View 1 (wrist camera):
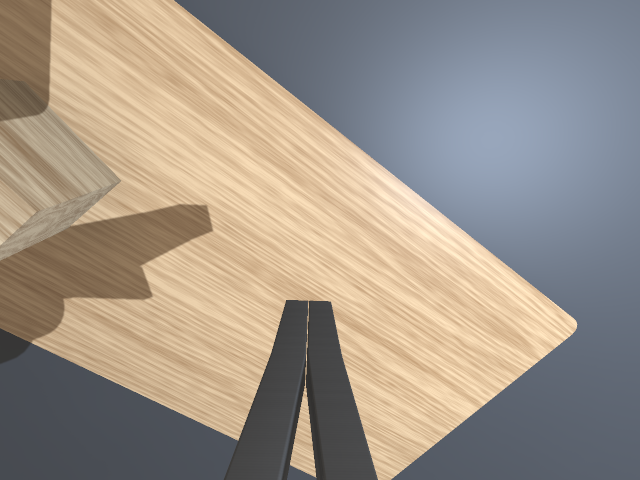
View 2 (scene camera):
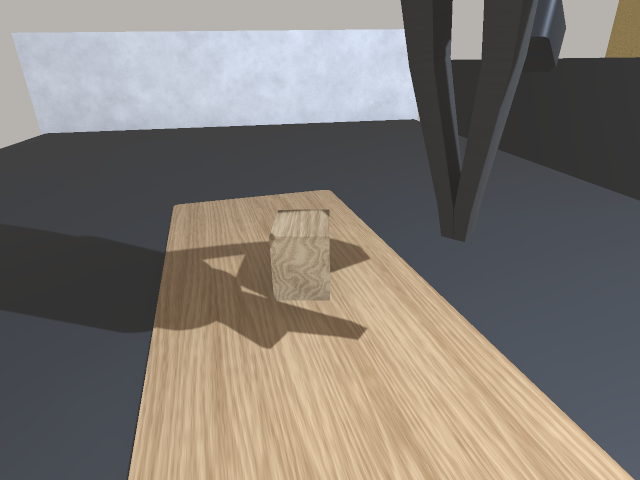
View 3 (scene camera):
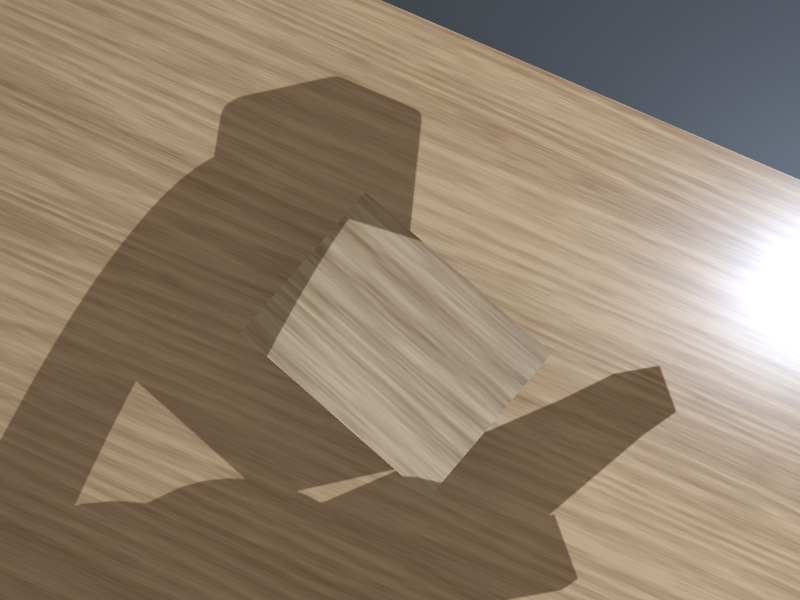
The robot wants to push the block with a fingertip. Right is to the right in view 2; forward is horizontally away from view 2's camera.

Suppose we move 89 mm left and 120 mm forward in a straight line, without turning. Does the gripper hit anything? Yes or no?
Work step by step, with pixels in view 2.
Path of the gripper's tip: (458, 232) to (294, 173)
Height above the table: 87 mm to 87 mm
Nothing is in the way.
Answer: No
